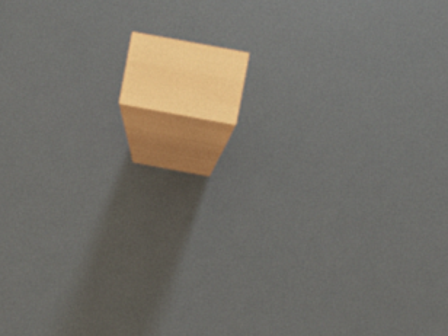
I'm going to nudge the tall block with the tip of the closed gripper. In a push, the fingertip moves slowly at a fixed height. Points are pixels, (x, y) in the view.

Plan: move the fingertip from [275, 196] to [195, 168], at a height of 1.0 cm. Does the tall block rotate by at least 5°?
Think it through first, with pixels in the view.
In the view, it goes mostly left.
The center of mass is at [179, 118]. Projected to the push's height, it's at [176, 141].
The push's line passes below the center of mass.
Pushing left, below the center of mass, turns it clockwise.
Answer: Yes
